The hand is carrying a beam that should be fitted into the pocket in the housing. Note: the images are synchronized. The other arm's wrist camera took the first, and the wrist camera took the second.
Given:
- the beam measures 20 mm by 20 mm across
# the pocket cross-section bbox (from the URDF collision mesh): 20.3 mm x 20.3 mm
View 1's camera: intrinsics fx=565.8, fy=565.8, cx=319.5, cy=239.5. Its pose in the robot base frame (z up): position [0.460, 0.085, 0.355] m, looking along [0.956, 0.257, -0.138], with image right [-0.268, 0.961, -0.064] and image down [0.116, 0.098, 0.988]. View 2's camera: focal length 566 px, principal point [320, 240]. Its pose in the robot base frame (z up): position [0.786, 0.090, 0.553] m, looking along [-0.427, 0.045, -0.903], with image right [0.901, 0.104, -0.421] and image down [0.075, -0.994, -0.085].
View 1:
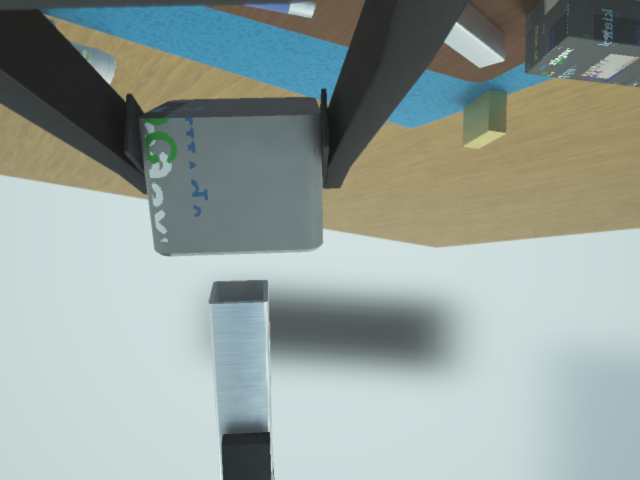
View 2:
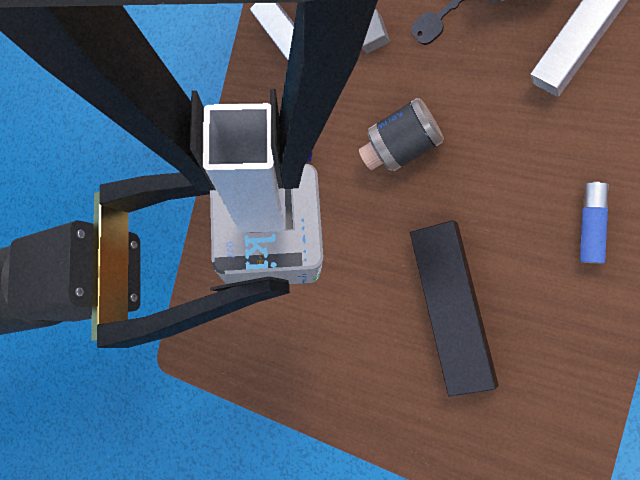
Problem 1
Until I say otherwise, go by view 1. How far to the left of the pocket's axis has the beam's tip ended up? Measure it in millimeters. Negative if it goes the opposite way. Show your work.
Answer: Tip at [239, 291], pocket at [256, 226]
Gap along the axis ≈ 23.0 mm
Pushed straight in, it lands at [235, 229]
Its miss has a component of 20.9 px to the left
Scale that way ≈ 2.95 px/mm
Offset = 20.9 / 2.95 = 7.1 mm
=> 7.1
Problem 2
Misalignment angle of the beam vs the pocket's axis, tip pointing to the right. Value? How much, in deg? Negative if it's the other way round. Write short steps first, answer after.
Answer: Tip at [239, 291]
50 mm back along its center line: [245, 412]
If it were straight, that would be at [248, 410]
The difference has a component of 3.0 px to the left
At about 2.65 px/mm, that's 3.0 / 2.65 = 1.1 mm
Its back end leans asin(1.1 / 50) = 1° that way, so its tip points to the right
=> 1
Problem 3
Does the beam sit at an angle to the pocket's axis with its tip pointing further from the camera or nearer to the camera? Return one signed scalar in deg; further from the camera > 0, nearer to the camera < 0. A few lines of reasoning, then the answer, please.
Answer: Tip at [239, 291]
50 mm back along its center line: [245, 412]
If it were straight, that would be at [248, 410]
The difference has a component of 1.5 px nearer to the camera
At about 1.61 px/mm, that's 1.5 / 1.61 = 0.9 mm
Its back end leans asin(0.9 / 50) = 1° that way, so its tip points further from the camera
=> 1
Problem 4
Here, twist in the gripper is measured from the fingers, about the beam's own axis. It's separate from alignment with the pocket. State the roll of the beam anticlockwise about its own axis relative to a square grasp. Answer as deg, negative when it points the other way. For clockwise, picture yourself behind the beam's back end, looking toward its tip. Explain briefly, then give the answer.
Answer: Across its tip, its midline runs from [210, 292] to [268, 290]
Square in the fingers, that would run from [210, 292] to [268, 290]
So it's rolled about 0°
=> 0
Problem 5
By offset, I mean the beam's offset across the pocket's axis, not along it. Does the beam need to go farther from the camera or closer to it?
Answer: Farther from the camera, by 2.1 mm.
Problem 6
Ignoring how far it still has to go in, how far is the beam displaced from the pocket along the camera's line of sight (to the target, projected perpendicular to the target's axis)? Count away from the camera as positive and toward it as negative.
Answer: -2.1 mm
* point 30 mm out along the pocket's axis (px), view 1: [260, 305]
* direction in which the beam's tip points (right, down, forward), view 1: [0.00, -0.95, -0.32]
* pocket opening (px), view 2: [270, 208]
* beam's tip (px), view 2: [261, 208]
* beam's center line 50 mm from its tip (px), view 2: [248, 169]
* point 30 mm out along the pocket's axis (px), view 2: [266, 187]
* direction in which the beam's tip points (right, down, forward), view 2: [-0.01, 0.21, 0.98]
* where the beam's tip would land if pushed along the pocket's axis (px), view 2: [264, 223]
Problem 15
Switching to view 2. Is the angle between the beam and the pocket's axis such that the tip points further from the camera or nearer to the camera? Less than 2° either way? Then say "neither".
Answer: neither
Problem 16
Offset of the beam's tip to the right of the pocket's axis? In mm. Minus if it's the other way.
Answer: -3.7
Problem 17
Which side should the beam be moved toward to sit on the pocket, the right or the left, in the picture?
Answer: right
